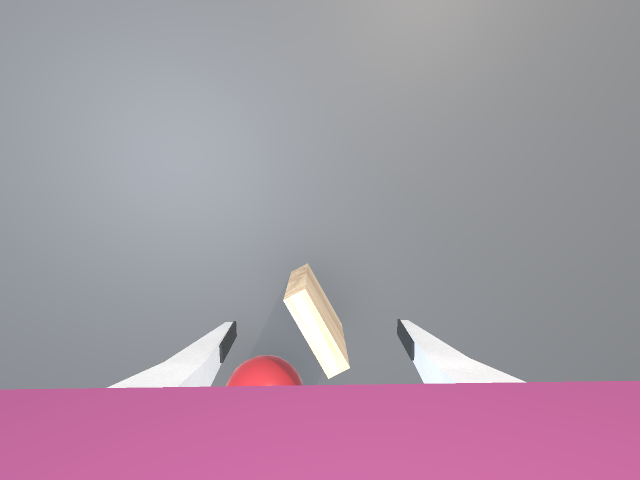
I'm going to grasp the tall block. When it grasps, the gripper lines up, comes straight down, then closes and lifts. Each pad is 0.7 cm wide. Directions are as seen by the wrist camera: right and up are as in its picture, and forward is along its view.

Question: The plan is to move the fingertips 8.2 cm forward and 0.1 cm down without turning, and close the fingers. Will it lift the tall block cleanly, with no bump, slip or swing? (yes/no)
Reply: yes

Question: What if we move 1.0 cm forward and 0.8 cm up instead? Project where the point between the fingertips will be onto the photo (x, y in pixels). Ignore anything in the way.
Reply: [317, 304]

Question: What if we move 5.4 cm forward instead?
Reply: [317, 304]

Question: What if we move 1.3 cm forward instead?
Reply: [317, 320]

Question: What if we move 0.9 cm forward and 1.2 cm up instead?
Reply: [317, 296]
